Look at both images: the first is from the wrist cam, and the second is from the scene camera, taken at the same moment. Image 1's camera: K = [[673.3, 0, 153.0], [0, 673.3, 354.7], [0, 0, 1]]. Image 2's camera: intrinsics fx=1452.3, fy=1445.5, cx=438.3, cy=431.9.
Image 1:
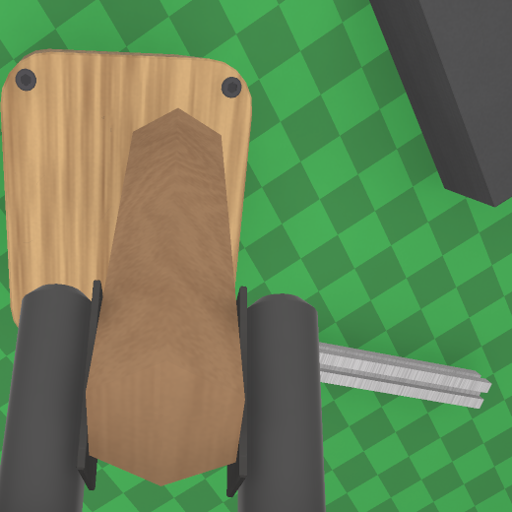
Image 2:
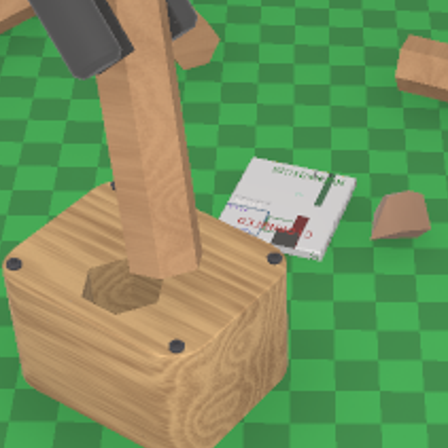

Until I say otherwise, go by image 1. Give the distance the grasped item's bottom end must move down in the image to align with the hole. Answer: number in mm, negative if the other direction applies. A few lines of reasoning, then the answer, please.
Tip at [175, 158], hole at [174, 210]
Gap along the axis ≈ 13.0 mm
Pushed straight in, it lands at [165, 148]
Its miss has a component of 61.9 px up in the image
Scale that way ≈ 4.45 px/mm
Offset = 61.9 / 4.45 = 13.9 mm
Answer: 13.9
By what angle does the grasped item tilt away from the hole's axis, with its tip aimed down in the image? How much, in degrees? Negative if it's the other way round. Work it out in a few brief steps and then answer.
Tip at [175, 158]
50 mm back along its center line: [169, 294]
If it were straight, that would be at [240, 215]
The difference has a component of 80.6 px down in the image
At about 6.72 px/mm, that's 80.6 / 6.72 = 12.0 mm
Its rear end leans asin(12.0 / 50) = 14° that way, so its tip points up in the image
Answer: -14
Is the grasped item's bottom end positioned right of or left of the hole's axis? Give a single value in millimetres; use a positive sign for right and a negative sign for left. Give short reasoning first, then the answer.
Tip at [175, 158], hole at [174, 210]
Gap along the axis ≈ 13.0 mm
Pushed straight in, it lands at [165, 148]
Its miss has a component of 9.5 px left
Scale that way ≈ 4.32 px/mm
Offset = 9.5 / 4.32 = 2.2 mm
Answer: -2.2
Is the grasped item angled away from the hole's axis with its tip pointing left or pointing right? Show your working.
Tip at [175, 158]
50 mm back along its center line: [169, 294]
If it were straight, that would be at [240, 215]
The difference has a component of 64.3 px left
At about 6.8 px/mm, that's 64.3 / 6.8 = 9.5 mm
Its rear end leans asin(9.5 / 50) = 11° that way, so its tip points right
Answer: right
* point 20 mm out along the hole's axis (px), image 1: [191, 232]
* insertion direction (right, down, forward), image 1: [-0.15, -0.42, 0.89]
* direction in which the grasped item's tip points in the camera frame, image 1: [0.04, -0.63, 0.77]
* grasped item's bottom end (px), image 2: [166, 263]
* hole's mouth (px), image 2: [123, 285]
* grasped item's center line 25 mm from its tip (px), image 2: [152, 174]
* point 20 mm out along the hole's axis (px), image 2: [116, 228]
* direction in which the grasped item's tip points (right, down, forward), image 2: [0.05, 0.86, 0.51]
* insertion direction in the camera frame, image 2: [-0.07, 0.68, 0.73]
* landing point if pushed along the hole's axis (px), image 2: [169, 299]
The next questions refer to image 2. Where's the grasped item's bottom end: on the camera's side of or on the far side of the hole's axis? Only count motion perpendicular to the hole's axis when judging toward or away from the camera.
camera's side
